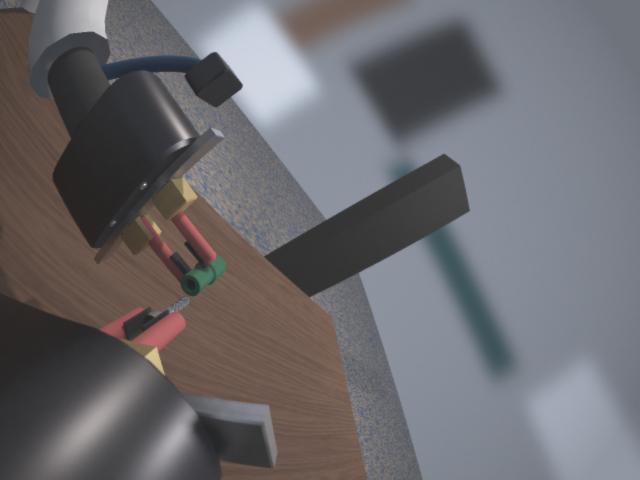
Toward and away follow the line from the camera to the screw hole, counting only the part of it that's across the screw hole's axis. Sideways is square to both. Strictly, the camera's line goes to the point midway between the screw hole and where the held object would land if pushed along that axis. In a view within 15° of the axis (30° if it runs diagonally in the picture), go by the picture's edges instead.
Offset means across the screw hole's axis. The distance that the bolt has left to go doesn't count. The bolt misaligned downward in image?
Yes
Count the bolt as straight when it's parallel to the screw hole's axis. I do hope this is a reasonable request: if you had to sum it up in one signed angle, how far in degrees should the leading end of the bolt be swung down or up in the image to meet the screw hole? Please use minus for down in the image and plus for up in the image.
+5.1°
